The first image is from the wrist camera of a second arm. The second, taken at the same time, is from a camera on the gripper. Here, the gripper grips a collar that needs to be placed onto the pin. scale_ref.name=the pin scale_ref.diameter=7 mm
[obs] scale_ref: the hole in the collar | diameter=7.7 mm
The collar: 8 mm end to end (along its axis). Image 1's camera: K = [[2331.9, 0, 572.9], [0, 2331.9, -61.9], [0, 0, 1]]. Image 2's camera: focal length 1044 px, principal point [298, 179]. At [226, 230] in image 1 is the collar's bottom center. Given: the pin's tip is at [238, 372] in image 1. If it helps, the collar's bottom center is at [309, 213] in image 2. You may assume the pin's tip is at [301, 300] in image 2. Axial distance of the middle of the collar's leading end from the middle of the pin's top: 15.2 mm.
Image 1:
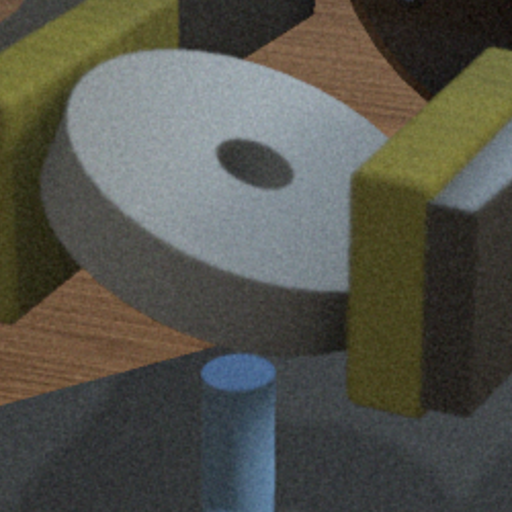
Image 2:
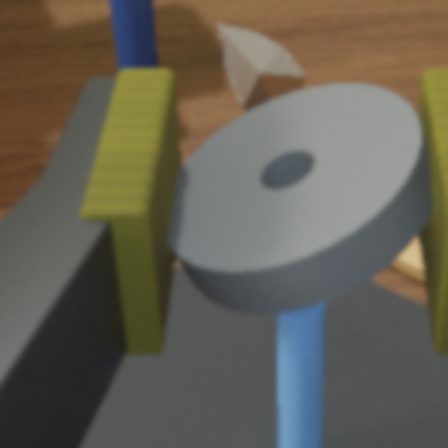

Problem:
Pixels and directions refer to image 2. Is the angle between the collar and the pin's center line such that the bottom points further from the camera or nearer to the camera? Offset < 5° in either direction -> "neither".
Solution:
neither
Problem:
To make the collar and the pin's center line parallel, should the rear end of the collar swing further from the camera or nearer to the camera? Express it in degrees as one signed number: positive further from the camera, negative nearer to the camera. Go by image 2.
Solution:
1
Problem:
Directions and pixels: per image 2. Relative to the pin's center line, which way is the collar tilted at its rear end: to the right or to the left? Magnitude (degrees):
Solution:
Left, 22°
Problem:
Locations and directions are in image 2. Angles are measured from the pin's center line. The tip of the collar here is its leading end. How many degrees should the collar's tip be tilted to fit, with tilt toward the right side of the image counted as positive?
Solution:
-22°
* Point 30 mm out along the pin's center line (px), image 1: [240, 84]
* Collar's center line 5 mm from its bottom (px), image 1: [244, 188]
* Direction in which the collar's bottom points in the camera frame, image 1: [-0.40, 0.83, 0.39]
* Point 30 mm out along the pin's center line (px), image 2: [301, 123]
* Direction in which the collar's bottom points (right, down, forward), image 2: [0.37, 0.74, 0.57]
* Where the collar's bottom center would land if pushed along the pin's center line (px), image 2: [309, 297]
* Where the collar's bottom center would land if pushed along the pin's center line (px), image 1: [225, 372]
